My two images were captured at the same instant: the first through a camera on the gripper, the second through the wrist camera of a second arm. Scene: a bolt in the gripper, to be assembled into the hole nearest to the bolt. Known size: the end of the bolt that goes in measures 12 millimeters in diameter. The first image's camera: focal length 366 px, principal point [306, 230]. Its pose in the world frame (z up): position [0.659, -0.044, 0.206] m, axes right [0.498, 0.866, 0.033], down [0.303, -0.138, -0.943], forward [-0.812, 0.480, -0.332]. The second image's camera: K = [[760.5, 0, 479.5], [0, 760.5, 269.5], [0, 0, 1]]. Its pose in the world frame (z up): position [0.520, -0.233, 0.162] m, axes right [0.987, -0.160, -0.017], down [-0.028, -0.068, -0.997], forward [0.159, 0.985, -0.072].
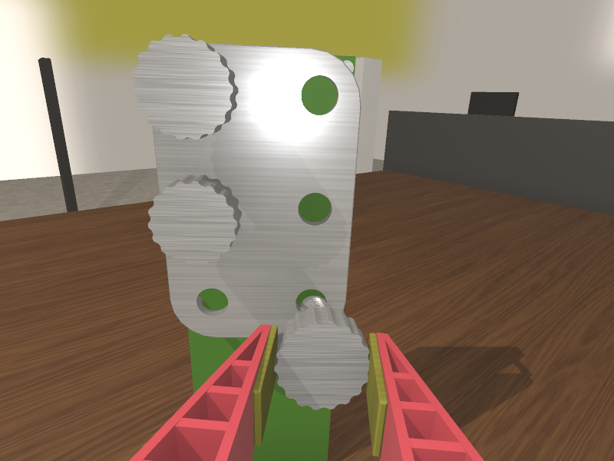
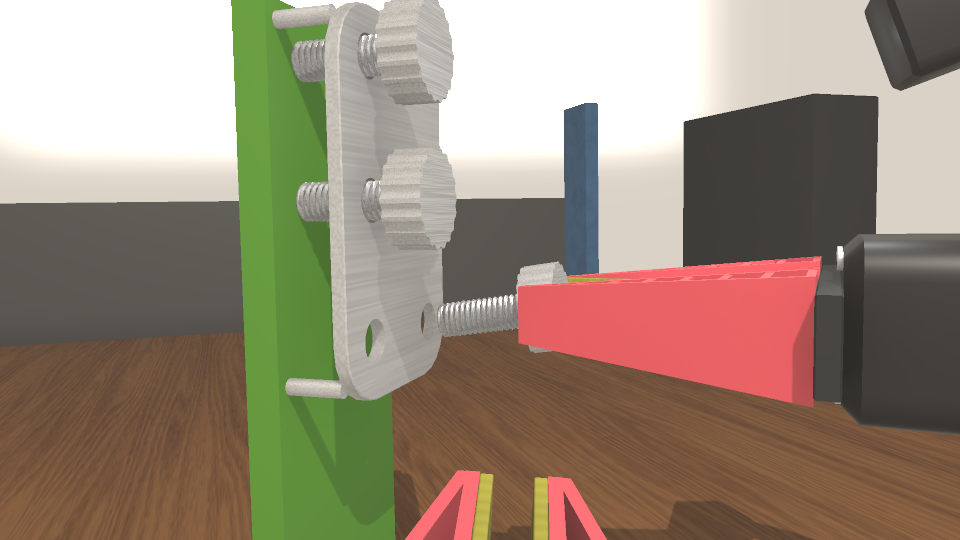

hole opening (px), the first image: [311, 302]
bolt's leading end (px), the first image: [313, 308]
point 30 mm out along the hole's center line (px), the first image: [315, 348]
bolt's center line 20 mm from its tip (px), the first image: [317, 331]
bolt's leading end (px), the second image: [443, 320]
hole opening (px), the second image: [428, 321]
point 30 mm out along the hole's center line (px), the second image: [511, 324]
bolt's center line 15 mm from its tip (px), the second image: [484, 315]
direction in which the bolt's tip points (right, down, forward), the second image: [-0.94, 0.14, 0.32]
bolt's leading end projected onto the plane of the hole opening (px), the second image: [429, 320]
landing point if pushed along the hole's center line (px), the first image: [313, 302]

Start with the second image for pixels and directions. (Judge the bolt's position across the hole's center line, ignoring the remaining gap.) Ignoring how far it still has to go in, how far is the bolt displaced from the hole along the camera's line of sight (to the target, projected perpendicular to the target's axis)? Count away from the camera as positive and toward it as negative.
+0.8 mm

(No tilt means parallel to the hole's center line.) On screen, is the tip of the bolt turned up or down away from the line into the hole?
down

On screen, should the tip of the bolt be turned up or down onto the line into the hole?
up
